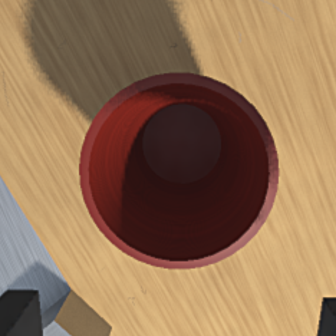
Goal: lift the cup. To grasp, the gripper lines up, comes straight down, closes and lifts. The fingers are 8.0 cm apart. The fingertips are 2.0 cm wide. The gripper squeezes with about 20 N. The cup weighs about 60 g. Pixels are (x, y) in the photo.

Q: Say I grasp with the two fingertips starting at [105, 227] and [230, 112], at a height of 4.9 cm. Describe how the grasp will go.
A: A finger hits the cup on the way in.
